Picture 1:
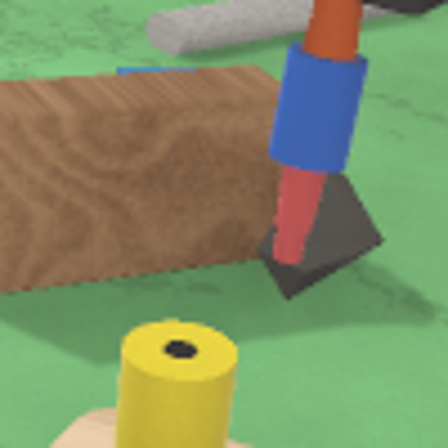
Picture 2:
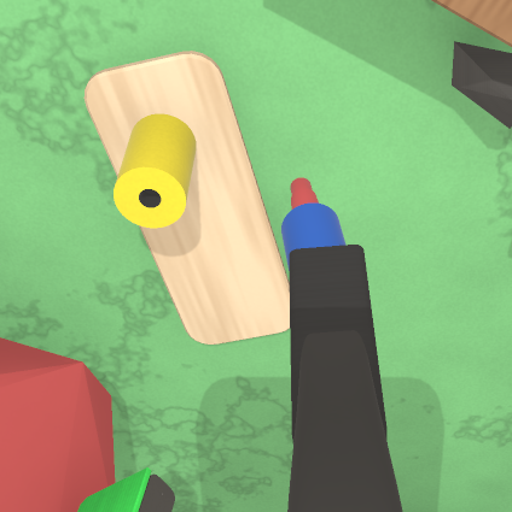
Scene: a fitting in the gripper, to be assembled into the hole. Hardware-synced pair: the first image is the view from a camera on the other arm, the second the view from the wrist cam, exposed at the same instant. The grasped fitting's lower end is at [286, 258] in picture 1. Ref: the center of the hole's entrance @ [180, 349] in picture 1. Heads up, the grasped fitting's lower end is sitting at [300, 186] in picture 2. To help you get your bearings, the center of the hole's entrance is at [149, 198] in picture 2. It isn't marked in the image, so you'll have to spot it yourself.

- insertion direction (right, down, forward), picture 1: [-0.11, 0.87, 0.48]
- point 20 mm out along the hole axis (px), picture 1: [196, 203]
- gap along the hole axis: 0.7 mm
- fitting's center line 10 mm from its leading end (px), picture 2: [307, 213]
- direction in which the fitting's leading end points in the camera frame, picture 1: [-0.17, 0.91, 0.38]
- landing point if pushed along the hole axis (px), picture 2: [300, 184]
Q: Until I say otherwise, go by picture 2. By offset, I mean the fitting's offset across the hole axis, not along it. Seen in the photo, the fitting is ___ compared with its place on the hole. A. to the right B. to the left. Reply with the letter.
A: A
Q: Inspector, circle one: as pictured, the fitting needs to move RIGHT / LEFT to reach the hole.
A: Left
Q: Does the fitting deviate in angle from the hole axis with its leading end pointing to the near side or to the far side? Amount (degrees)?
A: 1° to the far side
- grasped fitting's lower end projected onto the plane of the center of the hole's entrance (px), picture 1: [285, 263]
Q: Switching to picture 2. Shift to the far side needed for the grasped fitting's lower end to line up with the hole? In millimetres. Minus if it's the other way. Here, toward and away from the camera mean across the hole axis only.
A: 8.4
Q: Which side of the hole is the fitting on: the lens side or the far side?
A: the lens side
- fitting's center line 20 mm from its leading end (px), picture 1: [314, 122]
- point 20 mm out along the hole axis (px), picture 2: [135, 258]
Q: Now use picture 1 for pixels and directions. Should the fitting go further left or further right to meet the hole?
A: left
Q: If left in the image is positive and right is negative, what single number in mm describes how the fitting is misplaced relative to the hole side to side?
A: -12.3 mm
